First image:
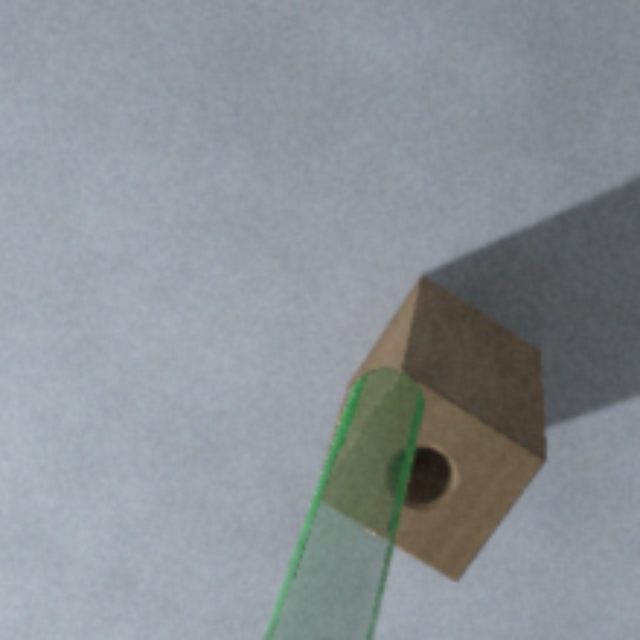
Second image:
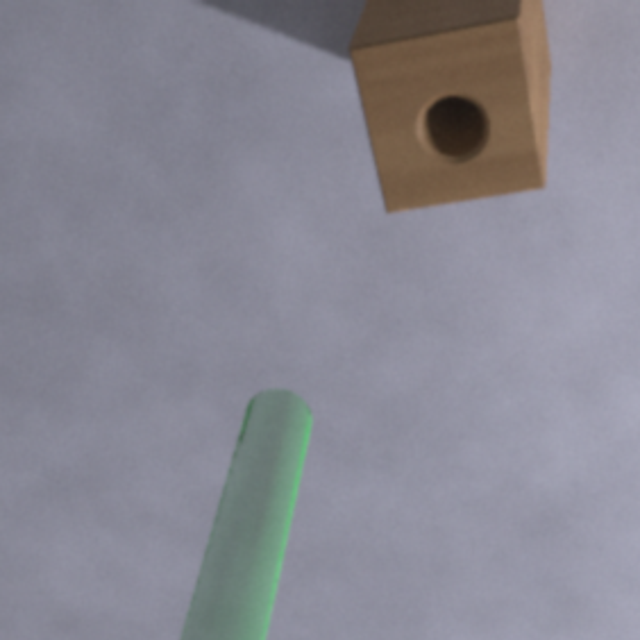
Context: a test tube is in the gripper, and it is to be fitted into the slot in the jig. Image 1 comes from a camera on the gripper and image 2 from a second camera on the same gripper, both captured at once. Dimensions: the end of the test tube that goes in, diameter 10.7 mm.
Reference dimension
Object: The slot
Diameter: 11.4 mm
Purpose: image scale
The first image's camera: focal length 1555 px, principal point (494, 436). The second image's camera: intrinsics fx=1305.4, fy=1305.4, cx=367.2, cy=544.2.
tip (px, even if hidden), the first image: (387, 401)
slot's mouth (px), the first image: (421, 476)
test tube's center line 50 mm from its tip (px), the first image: (342, 557)
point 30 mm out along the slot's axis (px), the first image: (411, 544)
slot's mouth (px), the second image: (453, 128)
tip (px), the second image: (279, 413)
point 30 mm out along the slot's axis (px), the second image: (439, 199)
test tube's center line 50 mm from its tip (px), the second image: (226, 625)
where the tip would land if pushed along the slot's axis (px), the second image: (330, 252)
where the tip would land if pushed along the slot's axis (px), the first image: (411, 295)
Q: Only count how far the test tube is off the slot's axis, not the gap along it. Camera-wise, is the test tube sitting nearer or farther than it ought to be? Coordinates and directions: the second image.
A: farther
